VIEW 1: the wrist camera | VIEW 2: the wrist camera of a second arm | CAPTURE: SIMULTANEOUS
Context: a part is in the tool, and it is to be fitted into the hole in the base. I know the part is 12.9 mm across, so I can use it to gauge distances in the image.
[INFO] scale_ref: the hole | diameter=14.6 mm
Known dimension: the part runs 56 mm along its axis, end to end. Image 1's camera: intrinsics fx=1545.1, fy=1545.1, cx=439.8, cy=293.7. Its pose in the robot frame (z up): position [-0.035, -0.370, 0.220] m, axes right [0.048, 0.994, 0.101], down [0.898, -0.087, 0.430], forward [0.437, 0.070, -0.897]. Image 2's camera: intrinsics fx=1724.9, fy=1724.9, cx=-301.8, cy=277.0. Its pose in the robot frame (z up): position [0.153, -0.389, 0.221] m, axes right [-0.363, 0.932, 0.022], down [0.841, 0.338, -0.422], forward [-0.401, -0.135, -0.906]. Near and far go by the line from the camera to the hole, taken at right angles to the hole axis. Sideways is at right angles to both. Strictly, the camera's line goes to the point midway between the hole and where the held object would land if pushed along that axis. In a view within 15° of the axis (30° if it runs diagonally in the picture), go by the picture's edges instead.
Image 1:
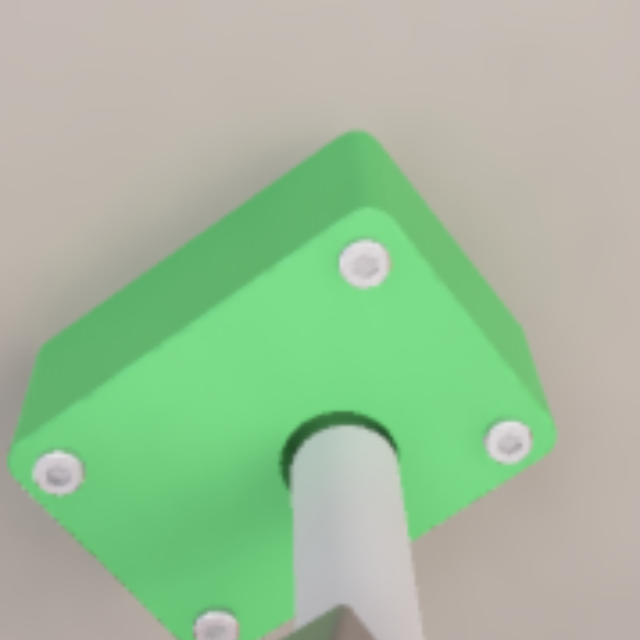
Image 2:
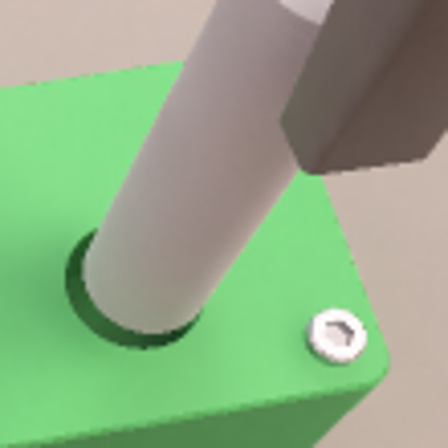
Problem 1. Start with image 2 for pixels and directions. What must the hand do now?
It's lined up and straight, so push it straight in.
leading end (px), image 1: [345, 471]
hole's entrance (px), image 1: [339, 463]
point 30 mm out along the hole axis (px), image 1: [352, 614]
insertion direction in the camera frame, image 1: [-0.10, -0.43, 0.90]
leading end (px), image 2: [145, 276]
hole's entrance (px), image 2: [134, 284]
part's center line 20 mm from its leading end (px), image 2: [201, 184]
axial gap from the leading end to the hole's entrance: 2.3 mm
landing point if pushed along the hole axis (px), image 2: [140, 285]
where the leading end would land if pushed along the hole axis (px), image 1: [344, 461]
